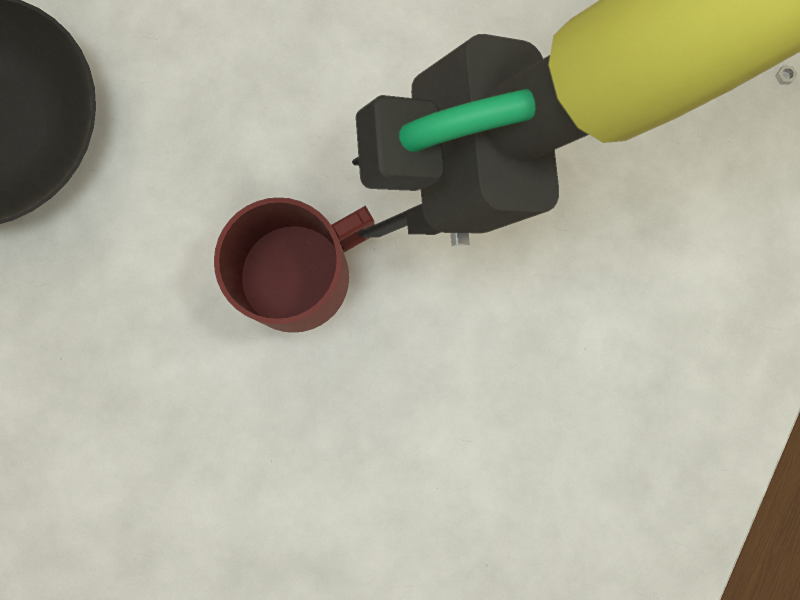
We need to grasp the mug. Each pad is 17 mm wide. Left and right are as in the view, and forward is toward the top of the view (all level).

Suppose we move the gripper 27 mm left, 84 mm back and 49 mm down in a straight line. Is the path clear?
No.
